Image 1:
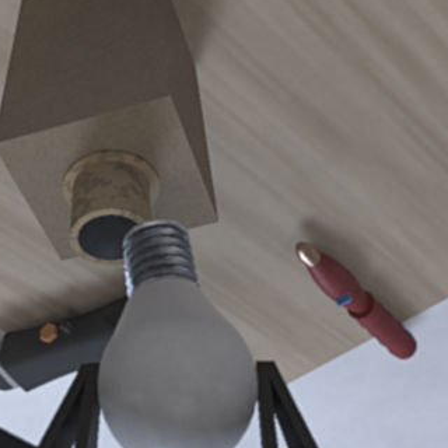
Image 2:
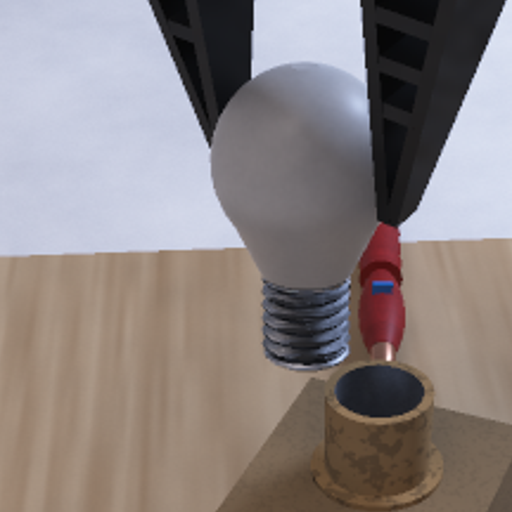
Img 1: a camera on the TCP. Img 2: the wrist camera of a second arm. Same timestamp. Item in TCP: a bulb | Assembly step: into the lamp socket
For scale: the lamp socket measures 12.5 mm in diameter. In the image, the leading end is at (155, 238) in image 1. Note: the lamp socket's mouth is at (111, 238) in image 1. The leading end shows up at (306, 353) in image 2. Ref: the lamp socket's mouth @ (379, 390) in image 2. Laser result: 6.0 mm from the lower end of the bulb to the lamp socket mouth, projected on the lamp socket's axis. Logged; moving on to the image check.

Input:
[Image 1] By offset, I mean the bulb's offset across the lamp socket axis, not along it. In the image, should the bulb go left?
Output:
Yes

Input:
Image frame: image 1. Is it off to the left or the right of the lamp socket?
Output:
right

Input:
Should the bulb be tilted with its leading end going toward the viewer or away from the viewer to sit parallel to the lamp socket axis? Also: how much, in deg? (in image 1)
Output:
Away, 6°

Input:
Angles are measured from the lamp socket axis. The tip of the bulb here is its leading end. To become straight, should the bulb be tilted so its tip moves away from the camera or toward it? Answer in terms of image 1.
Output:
It should be tilted so its tip moves away from the camera.

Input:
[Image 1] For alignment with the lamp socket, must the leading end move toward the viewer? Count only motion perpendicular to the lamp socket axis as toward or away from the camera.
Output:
No

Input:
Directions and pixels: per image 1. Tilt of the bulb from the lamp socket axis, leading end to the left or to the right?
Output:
Left
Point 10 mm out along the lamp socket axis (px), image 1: (110, 281)
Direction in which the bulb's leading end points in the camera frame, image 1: [-0.13, -0.67, 0.73]
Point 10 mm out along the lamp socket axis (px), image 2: (381, 330)
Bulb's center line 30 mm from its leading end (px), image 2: (305, 134)
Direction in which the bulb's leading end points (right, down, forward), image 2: [-0.01, 0.82, 0.58]
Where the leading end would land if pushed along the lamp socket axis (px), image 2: (306, 389)
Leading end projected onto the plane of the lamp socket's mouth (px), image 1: (154, 213)

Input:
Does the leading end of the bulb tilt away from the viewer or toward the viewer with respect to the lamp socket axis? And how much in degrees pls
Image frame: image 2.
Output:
Toward, 8°

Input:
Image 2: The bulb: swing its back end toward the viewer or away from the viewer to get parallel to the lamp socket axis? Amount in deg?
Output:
Toward, 8°
